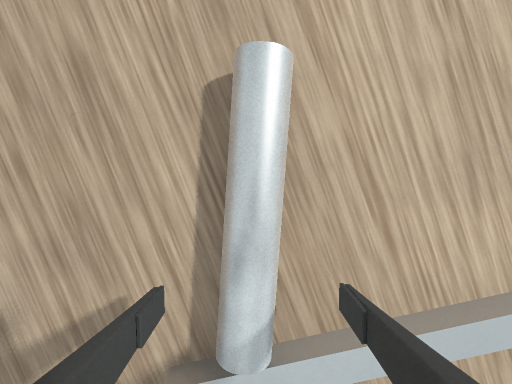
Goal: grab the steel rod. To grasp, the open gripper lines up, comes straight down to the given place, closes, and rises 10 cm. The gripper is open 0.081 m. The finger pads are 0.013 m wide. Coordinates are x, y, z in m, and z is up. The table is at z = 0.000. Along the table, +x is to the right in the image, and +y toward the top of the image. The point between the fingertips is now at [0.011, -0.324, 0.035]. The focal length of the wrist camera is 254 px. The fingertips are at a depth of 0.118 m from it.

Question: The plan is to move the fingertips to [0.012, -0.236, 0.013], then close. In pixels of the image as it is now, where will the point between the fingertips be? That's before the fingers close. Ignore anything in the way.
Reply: [253, 117]

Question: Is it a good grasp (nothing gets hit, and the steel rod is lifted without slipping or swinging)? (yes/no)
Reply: no

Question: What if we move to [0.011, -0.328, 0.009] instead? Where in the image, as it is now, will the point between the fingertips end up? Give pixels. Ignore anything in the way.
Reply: [252, 283]

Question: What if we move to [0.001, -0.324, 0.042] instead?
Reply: [229, 305]

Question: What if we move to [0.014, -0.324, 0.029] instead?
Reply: [258, 291]

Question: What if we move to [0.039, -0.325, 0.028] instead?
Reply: [308, 292]

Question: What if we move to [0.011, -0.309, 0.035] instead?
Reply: [252, 266]
